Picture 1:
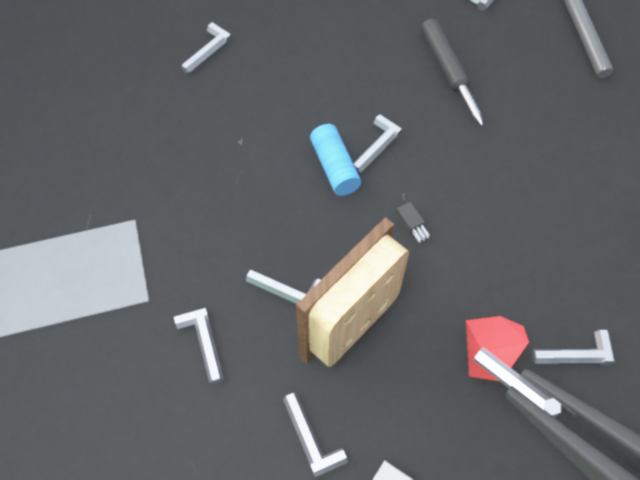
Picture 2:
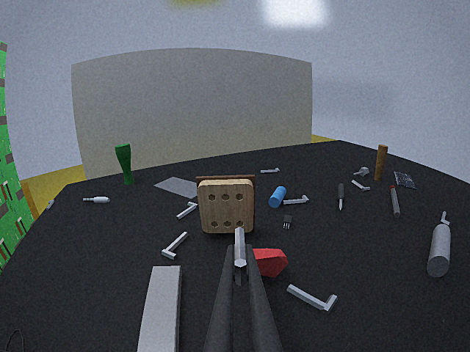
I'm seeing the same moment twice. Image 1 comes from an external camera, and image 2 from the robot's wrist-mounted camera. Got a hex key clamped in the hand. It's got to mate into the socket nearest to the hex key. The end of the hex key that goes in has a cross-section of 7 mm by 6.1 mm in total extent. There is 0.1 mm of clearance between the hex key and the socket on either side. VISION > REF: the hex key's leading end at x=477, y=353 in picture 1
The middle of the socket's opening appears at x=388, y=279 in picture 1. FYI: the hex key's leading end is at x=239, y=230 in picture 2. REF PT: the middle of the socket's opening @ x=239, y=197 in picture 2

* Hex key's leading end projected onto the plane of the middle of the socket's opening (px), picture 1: x=387, y=280
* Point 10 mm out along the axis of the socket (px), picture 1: x=406, y=293
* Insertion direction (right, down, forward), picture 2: [0.01, -0.36, 0.93]
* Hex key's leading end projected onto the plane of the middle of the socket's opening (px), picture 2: x=238, y=197
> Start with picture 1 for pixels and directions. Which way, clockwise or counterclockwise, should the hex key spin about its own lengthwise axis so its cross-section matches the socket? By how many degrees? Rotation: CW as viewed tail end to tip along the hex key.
Unclear from this view: probably between 10.0 deg clockwise and 18.0 deg counterclockwise. A closer look or another angle would help.
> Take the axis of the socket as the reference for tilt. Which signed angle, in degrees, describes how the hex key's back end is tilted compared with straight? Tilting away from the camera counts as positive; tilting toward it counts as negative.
-2.6°
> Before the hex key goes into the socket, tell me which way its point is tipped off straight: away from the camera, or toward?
Away
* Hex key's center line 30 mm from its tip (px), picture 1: x=539, y=400
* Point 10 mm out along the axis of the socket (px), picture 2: x=239, y=202
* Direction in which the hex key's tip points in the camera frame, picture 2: [0.00, -0.31, 0.95]
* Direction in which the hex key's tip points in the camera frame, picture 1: [-0.74, -0.57, 0.37]
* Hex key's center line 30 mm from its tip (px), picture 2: x=240, y=260
